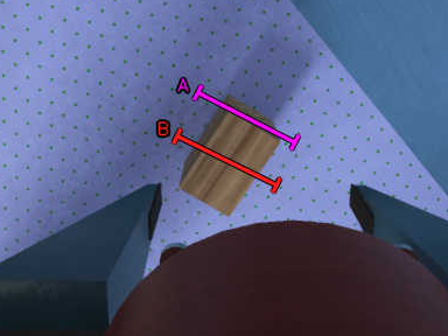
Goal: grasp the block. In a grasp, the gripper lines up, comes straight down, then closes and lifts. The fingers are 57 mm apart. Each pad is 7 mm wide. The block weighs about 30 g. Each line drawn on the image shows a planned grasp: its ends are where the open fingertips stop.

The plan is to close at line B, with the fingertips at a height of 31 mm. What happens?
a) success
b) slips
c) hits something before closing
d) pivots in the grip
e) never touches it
a
